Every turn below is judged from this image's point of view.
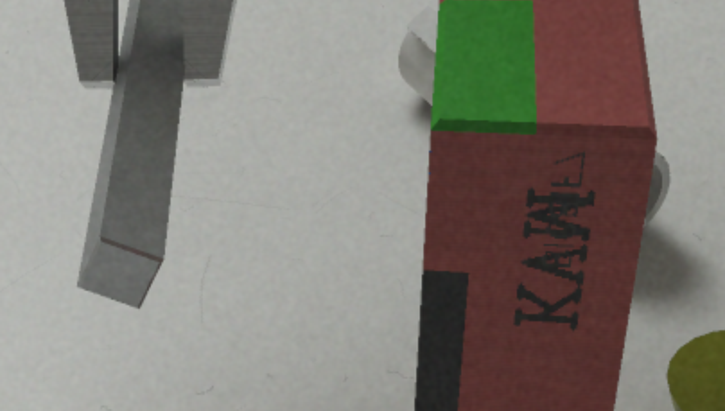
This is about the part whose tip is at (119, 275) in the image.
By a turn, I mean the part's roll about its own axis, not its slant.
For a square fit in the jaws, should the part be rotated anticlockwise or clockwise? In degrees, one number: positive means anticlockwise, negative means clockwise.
24
